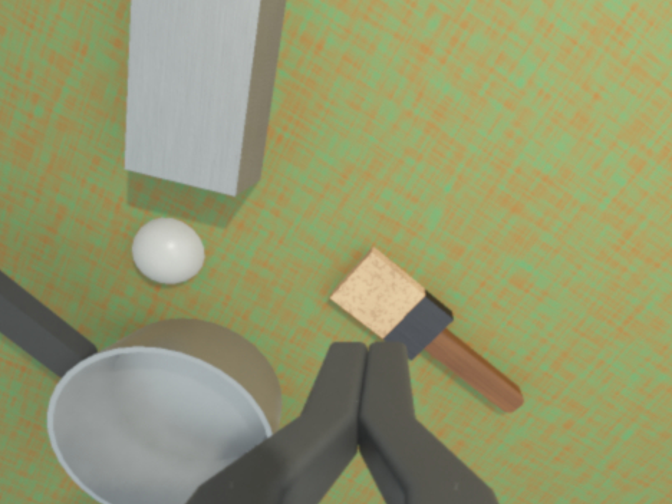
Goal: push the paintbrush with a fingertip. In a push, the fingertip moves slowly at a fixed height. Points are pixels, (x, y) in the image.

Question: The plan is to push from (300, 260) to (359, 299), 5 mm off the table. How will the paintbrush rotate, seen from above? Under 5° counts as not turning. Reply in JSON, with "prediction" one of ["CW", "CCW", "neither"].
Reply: {"prediction": "neither"}
